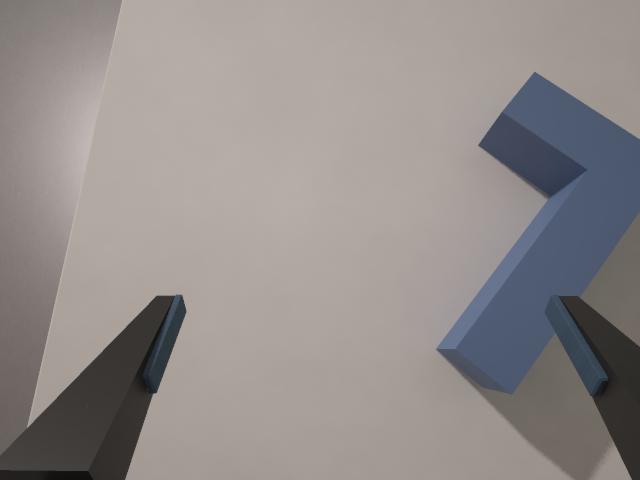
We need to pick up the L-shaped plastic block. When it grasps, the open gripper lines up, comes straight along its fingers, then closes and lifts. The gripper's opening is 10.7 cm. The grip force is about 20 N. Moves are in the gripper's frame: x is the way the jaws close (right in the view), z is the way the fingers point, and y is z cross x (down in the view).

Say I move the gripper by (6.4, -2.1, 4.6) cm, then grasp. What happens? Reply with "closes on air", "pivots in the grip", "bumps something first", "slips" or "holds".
closes on air

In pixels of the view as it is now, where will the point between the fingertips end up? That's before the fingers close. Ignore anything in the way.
(541, 166)
